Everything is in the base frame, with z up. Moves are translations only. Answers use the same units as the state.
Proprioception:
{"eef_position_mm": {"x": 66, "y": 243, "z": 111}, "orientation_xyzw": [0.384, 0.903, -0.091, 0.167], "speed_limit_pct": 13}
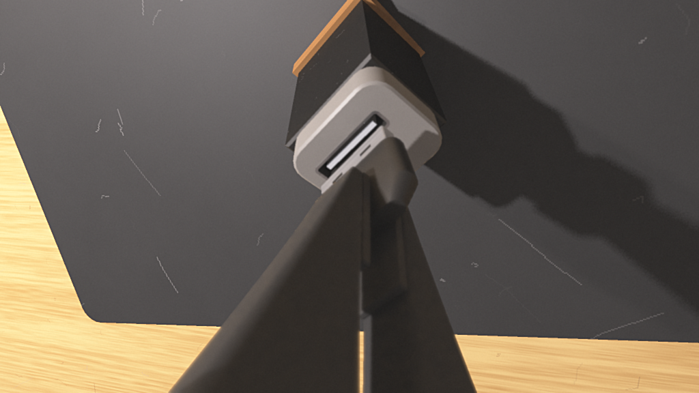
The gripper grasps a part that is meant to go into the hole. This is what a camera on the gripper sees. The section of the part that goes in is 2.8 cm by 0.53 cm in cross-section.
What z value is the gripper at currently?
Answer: 111

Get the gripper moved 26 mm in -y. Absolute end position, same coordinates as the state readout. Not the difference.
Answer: {"x": 66, "y": 217, "z": 111}
